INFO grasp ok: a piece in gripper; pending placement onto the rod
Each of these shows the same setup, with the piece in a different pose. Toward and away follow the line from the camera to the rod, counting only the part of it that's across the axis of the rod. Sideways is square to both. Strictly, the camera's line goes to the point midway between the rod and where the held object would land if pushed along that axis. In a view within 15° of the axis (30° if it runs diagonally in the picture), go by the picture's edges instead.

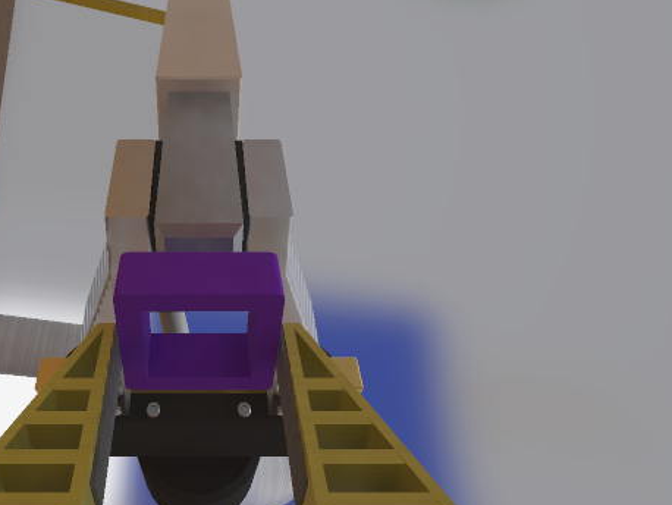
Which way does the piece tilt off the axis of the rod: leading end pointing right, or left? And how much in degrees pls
0 degrees
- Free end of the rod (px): (198,261)

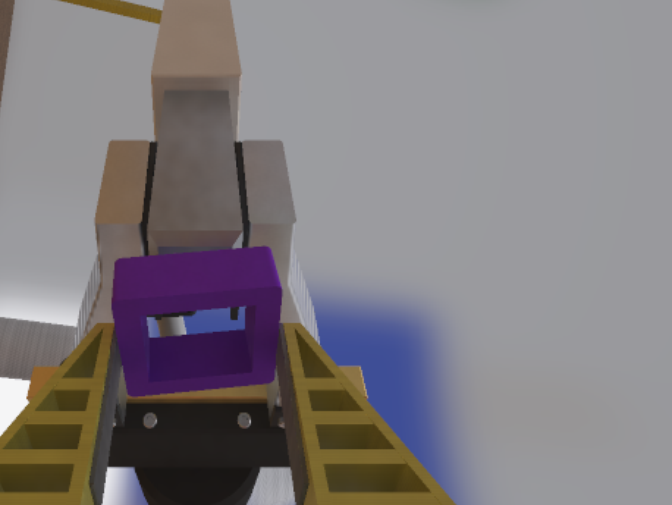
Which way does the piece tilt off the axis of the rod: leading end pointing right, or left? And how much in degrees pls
5 degrees left
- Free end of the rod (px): (195,271)

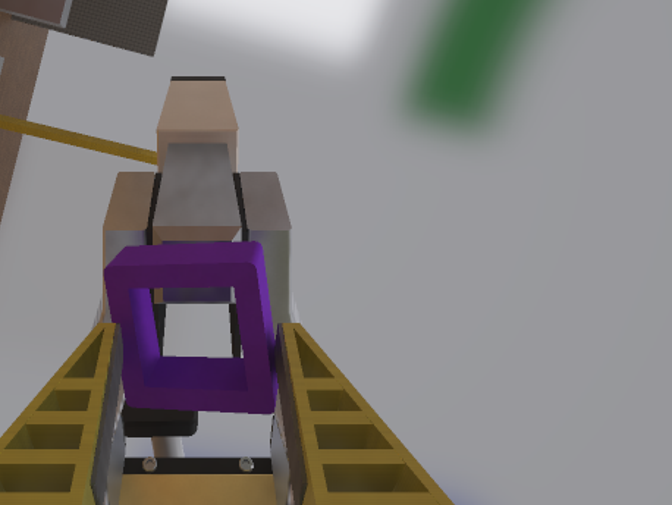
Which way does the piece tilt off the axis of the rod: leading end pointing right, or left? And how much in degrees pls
14 degrees right
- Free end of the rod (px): (196,271)

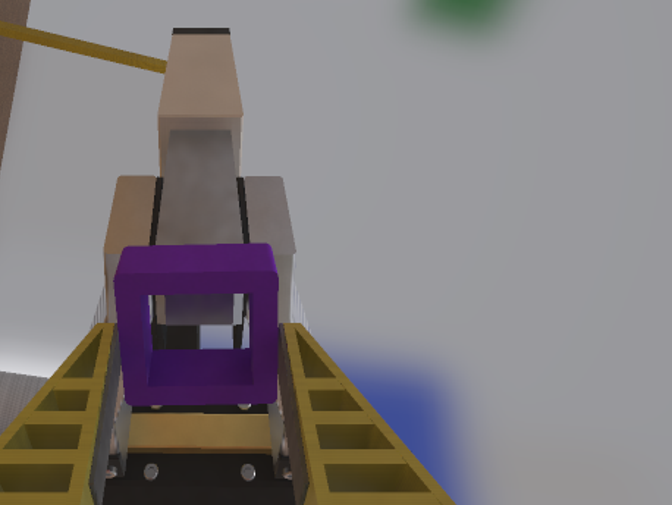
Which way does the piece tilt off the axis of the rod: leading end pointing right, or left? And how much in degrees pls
1 degree right
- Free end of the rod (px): (199,300)

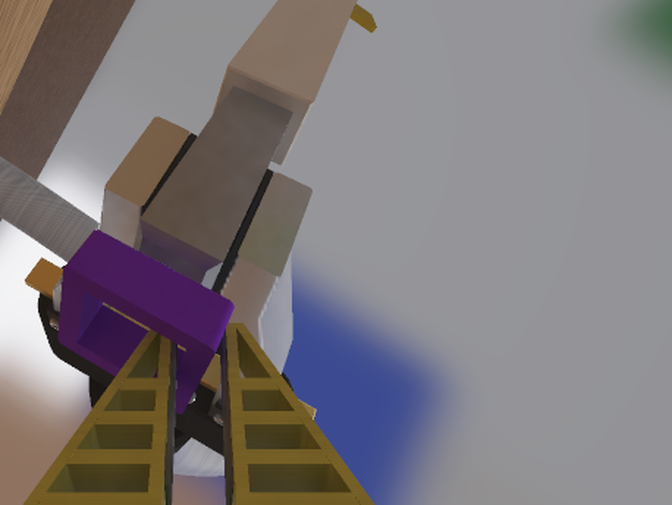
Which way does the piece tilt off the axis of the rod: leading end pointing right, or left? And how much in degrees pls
0 degrees
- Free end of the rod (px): (167,273)

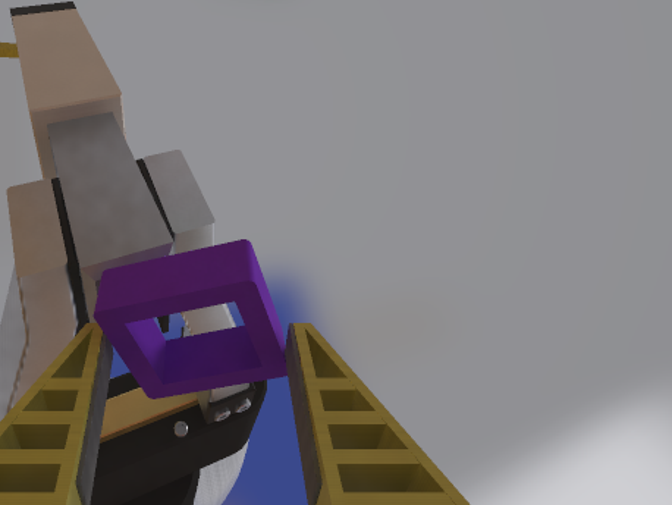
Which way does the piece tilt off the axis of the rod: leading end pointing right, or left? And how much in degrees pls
21 degrees right
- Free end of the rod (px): (134,295)
